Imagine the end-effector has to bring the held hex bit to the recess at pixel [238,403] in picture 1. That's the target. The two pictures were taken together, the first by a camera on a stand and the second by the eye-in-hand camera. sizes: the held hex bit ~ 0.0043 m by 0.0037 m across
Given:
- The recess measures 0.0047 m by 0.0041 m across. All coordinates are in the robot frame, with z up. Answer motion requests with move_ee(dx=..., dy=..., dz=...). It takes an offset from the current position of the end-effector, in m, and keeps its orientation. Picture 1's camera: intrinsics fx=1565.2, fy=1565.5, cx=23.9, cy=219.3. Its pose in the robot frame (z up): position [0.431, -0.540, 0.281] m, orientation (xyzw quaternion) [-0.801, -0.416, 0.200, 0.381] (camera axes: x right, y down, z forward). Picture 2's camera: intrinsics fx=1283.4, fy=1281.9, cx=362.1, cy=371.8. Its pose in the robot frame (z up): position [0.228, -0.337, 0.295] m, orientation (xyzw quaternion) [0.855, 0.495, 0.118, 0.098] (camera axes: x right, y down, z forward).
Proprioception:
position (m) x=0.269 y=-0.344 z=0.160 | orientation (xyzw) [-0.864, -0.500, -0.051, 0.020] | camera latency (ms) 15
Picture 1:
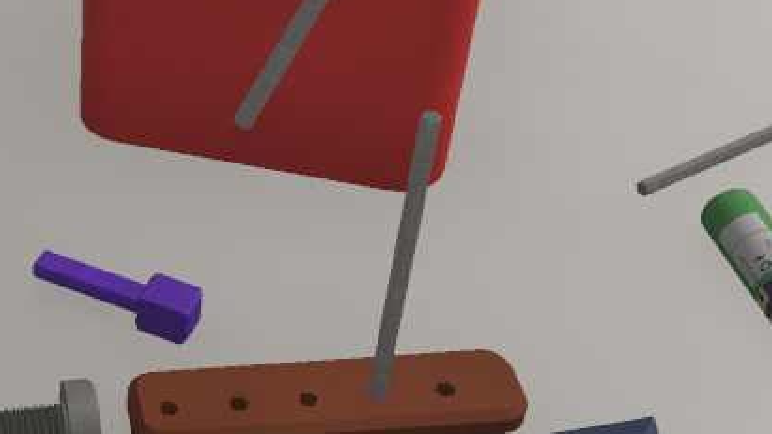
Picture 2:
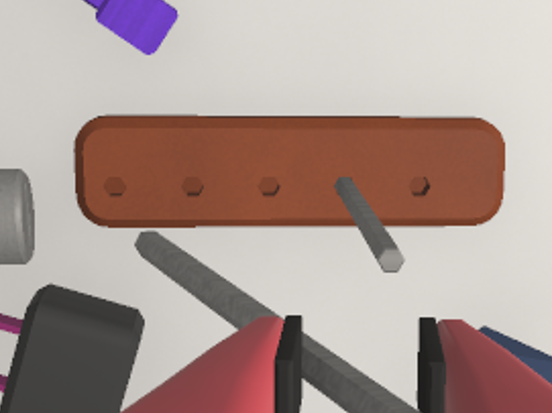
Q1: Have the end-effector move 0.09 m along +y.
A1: move_ee(dx=0.000, dy=0.090, dz=0.000)
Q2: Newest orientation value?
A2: [-0.864, -0.500, -0.051, 0.020]
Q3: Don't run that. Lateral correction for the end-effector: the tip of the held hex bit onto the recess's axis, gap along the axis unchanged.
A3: move_ee(dx=0.005, dy=0.003, dz=0.000)
